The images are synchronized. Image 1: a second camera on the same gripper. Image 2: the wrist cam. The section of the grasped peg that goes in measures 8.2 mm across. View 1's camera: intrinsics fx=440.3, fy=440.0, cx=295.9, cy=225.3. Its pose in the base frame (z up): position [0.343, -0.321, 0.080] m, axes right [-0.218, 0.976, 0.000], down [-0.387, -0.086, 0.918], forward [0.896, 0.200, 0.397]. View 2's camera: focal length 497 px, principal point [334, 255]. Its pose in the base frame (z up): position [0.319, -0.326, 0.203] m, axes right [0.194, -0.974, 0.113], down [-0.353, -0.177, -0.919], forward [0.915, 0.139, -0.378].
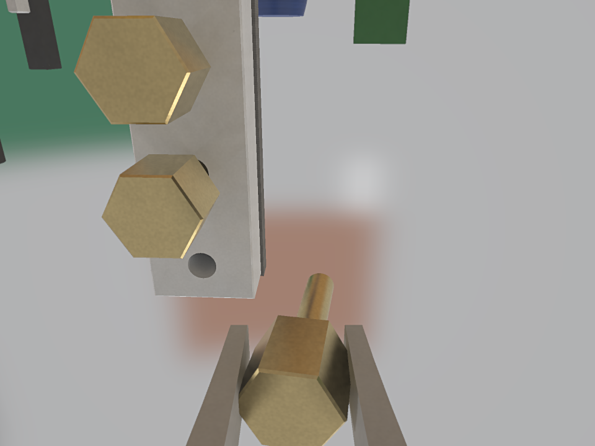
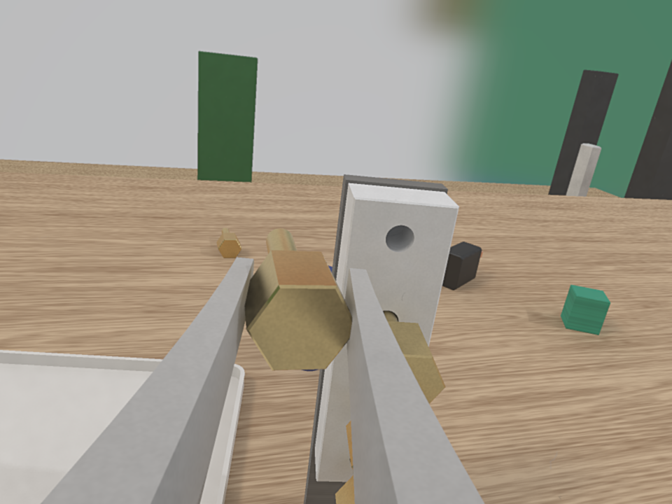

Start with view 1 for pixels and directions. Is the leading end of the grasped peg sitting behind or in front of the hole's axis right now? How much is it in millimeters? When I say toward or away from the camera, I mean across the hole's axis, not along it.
10 mm in front
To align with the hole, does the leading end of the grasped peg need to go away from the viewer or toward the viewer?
away
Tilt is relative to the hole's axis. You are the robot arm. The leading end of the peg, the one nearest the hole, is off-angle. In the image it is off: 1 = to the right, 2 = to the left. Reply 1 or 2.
1
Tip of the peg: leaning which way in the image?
Right
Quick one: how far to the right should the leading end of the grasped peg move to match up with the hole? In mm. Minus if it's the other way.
-38
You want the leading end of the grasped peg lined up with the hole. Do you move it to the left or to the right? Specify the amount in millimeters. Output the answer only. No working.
38 mm left
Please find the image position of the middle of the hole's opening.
[202, 265]
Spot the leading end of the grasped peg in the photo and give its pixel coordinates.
[320, 284]
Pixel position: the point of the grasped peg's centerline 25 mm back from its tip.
[307, 335]
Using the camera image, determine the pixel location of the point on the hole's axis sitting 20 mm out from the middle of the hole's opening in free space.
[184, 299]
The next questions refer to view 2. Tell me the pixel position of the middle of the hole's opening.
[399, 238]
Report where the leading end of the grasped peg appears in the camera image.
[279, 240]
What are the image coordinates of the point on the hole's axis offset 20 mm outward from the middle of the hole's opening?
[413, 263]
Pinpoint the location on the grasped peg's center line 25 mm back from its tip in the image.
[289, 277]
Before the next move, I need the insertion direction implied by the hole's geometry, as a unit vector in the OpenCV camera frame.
[-0.07, -0.39, 0.92]
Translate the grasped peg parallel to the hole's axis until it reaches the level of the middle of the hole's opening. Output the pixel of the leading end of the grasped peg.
[280, 229]
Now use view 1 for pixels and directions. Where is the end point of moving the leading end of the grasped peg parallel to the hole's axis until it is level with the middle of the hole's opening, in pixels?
[320, 268]
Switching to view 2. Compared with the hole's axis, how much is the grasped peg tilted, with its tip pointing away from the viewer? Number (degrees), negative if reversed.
-2
